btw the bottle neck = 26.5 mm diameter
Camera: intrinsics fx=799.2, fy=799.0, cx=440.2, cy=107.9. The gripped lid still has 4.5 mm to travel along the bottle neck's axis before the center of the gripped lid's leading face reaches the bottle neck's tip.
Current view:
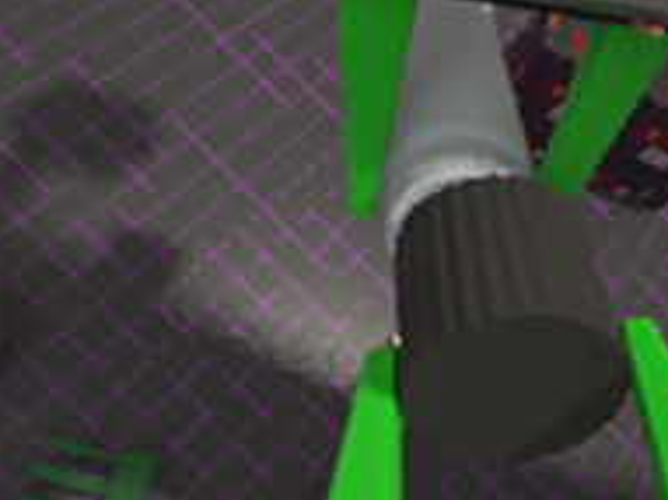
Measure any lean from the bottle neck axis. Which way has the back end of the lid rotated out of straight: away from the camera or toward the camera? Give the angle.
Away from the camera, 4°

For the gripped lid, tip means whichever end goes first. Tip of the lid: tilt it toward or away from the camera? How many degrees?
Away, 4°

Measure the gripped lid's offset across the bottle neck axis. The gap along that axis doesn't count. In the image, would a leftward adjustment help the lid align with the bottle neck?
Yes

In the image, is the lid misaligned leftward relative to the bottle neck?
No

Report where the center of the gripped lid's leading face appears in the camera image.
(489, 249)

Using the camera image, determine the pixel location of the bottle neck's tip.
(461, 236)

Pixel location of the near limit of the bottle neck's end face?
(452, 177)

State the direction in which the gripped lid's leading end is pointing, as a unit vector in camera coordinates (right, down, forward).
[-0.08, -0.55, 0.83]

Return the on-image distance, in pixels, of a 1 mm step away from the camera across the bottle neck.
4.5

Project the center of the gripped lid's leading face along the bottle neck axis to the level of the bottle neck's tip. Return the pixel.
(486, 232)

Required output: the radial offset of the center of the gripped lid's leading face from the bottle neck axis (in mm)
4.5
